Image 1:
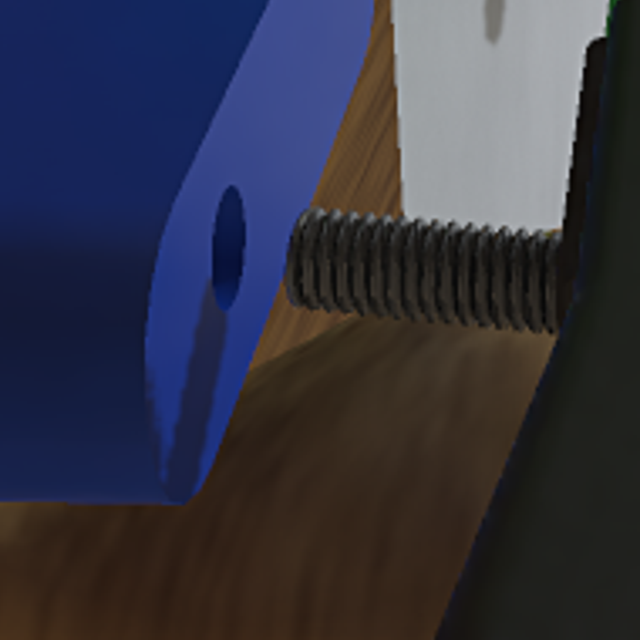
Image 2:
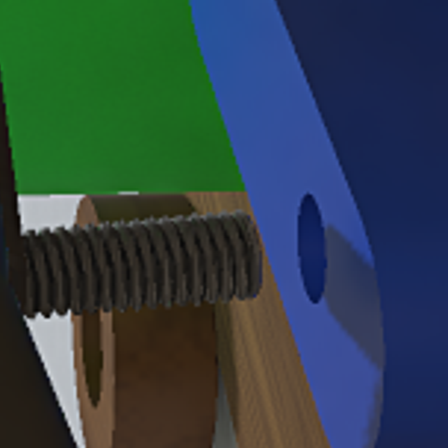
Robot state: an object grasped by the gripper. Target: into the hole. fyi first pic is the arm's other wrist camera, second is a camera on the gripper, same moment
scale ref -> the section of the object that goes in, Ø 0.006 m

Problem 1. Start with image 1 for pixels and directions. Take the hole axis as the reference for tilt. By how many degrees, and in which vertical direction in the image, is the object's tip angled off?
5° up
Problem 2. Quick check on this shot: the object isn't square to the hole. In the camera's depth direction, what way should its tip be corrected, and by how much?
Toward the camera, 5°
